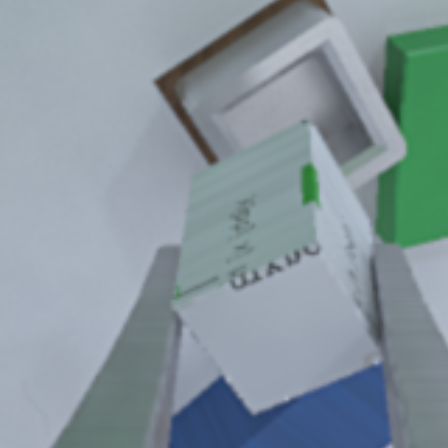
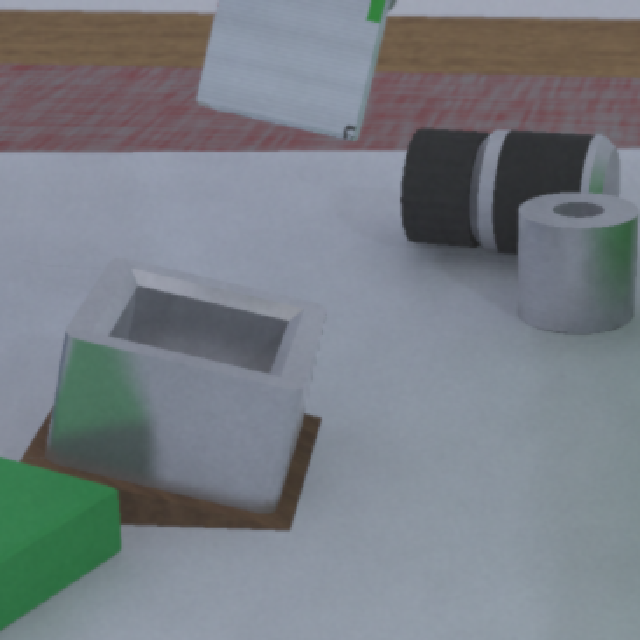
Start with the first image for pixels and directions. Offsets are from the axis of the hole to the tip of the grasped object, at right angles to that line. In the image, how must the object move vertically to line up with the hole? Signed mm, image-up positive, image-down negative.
+1.6 mm
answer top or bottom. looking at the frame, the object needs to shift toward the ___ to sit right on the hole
top
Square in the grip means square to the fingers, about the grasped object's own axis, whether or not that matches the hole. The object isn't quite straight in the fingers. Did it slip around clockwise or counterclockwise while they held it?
It slipped around counterclockwise, 28.5 degrees.
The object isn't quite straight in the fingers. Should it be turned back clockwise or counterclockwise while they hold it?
It should be turned back clockwise, 28.5 degrees.
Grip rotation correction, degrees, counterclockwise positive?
-28.5°
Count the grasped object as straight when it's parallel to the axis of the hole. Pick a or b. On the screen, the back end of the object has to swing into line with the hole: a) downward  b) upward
b
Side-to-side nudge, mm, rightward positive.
10.7 mm
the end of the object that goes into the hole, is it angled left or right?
right
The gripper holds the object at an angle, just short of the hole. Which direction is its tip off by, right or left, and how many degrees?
Right, 14.4 degrees
